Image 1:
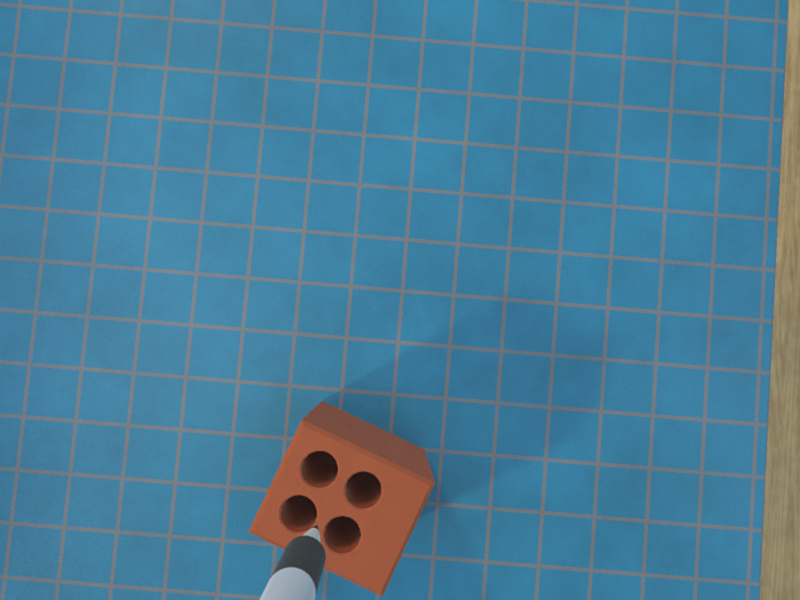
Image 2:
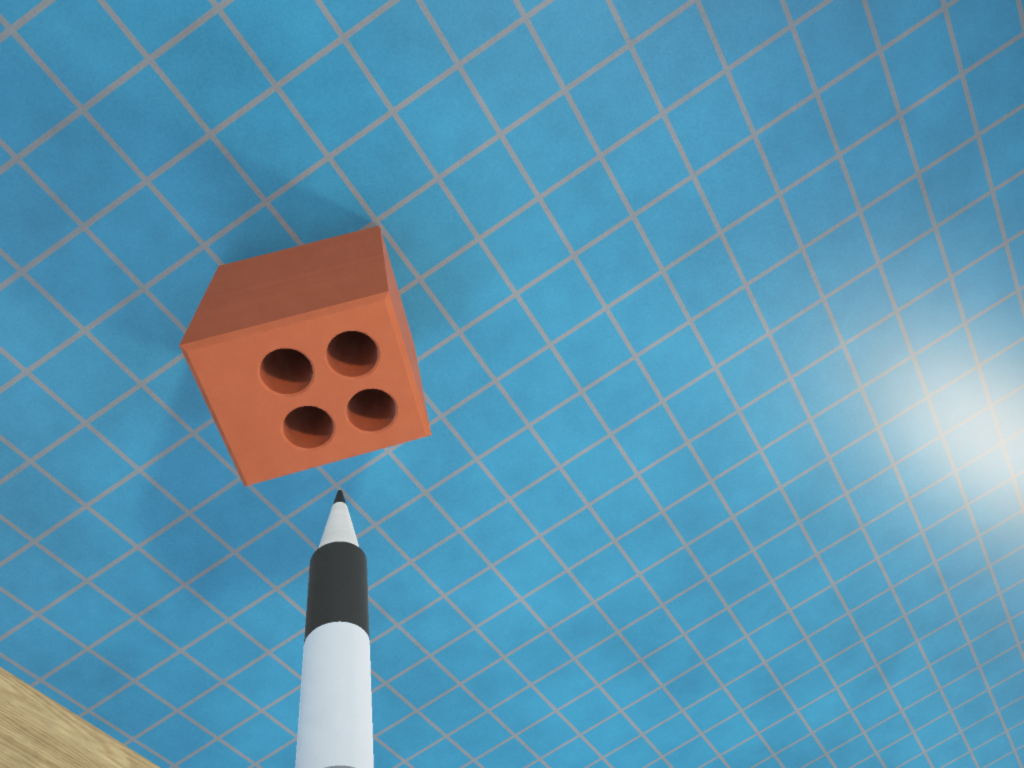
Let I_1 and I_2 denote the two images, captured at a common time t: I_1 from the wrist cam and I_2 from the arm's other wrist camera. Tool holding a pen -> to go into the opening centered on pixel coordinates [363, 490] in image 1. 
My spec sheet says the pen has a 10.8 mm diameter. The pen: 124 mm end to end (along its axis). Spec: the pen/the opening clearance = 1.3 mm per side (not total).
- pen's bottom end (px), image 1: (316,527)
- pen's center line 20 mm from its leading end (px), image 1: (306,551)
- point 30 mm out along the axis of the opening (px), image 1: (359,514)
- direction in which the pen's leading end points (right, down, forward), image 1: [-0.01, 0.05, 1.00]
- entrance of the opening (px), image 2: (308,428)
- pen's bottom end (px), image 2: (339,491)
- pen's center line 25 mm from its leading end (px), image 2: (338,566)
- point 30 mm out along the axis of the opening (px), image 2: (302,491)
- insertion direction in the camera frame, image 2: [-0.19, -0.44, 0.88]
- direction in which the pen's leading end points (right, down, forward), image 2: [-0.19, -0.44, 0.88]
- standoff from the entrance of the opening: 42 mm
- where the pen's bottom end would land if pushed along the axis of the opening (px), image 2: (341,402)
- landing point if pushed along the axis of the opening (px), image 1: (330,490)
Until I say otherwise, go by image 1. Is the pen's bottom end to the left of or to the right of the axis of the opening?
left
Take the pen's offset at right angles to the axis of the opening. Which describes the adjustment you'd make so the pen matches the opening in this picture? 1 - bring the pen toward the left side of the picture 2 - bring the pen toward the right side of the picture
2
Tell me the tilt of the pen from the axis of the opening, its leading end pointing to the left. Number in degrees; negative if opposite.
0
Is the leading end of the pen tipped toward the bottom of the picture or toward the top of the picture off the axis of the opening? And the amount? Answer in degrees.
0 deg
